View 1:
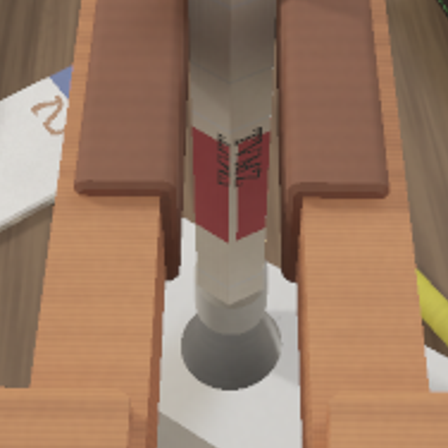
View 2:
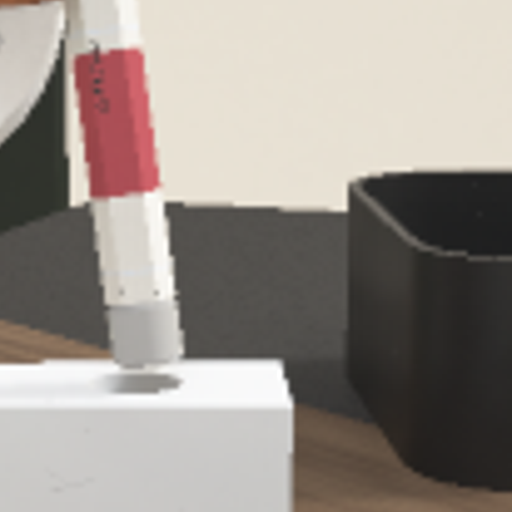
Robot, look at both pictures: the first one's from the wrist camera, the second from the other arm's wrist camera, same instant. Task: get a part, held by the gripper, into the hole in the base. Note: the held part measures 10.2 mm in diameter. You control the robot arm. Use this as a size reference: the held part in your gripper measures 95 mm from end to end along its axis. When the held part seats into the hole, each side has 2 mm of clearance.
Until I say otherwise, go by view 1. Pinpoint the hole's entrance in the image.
(231, 343)
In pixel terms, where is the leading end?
(230, 303)
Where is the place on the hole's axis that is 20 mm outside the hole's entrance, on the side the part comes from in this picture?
(224, 251)
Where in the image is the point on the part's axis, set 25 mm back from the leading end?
(231, 208)
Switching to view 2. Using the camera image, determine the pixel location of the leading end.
(149, 363)
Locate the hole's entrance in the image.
(135, 382)
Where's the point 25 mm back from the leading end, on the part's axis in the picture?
(126, 195)
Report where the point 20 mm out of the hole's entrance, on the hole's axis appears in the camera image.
(134, 250)
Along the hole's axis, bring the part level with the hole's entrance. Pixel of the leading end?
(149, 388)
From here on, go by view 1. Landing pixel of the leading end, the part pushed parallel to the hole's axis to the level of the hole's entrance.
(231, 318)
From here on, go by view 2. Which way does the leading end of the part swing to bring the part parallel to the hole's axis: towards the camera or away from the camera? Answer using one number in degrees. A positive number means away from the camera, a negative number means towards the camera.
6
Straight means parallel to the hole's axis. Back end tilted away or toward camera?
away
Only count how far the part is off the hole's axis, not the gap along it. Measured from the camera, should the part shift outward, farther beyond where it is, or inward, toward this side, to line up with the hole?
Outward
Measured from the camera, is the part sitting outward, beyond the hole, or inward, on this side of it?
Inward
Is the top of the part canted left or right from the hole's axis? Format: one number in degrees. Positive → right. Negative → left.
-7
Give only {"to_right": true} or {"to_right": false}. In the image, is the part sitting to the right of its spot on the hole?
{"to_right": true}
